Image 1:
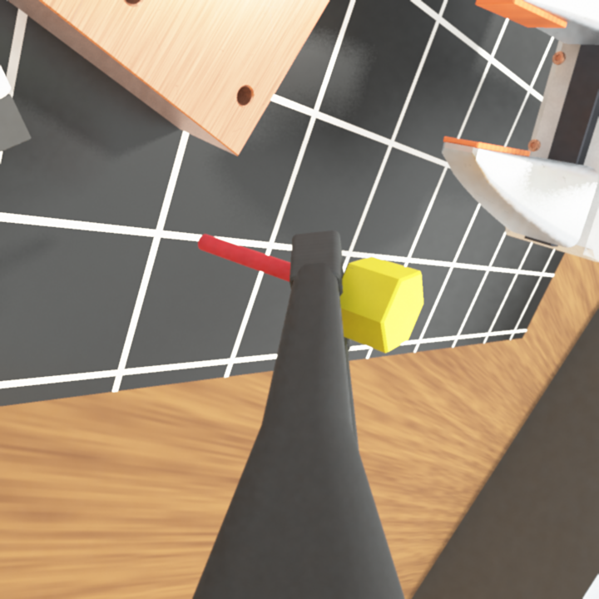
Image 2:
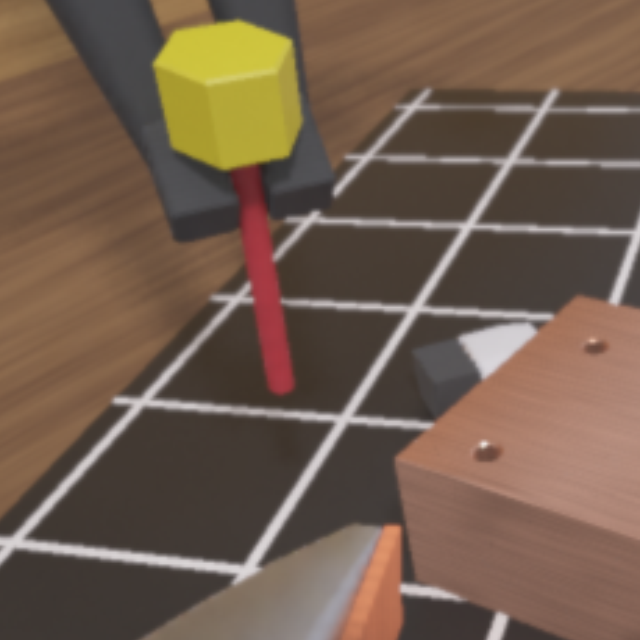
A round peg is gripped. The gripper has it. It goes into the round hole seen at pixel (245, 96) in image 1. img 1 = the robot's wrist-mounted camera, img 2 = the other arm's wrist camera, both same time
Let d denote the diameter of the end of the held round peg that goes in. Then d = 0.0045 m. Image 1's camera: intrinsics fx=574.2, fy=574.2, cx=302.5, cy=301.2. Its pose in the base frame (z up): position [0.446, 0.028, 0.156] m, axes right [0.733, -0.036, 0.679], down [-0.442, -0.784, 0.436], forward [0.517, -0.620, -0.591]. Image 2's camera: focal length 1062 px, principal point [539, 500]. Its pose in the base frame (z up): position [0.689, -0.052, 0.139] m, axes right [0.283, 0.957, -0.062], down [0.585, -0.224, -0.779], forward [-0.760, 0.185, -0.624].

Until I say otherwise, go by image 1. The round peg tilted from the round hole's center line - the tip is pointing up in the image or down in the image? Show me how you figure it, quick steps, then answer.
Tip at [203, 241]
50 mm back along its center line: [355, 295]
If it were straight, that would be at [331, 325]
The difference has a component of 35.2 px up in the image
At about 4.37 px/mm, that's 35.2 / 4.37 = 8.1 mm
Its tail end leans asin(8.1 / 50) = 9° that way, so its tip points down in the image
=> down
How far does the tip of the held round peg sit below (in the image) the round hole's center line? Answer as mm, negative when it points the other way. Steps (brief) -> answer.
Tip at [203, 241], round hole at [245, 96]
Gap along the axis ≈ 6.9 mm
Pushed straight in, it lands at [189, 232]
Its miss has a component of 147.1 px down in the image
Scale that way ≈ 3.65 px/mm
Offset = 147.1 / 3.65 = 40.3 mm
=> 40.3
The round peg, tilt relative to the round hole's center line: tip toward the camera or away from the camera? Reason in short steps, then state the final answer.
If it were straight, the round peg would be seen about 42° from end-on
It's seen about 47° from end-on
Its tail end leans 47 - 42 = 5° away from the camera, so its tip points toward the camera
=> toward
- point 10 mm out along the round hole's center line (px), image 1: [269, 105]
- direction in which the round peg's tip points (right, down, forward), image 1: [-0.79, -0.30, 0.53]
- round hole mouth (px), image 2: [486, 452]
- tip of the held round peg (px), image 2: [281, 386]
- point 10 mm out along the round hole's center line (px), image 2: [481, 404]
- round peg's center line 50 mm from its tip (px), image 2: [238, 133]
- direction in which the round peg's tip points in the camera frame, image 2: [-0.05, 0.68, 0.73]
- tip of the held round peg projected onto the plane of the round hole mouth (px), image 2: [289, 417]
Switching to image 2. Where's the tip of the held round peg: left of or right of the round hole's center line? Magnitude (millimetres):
left, 33.8 mm
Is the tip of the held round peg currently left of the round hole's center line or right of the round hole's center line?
left
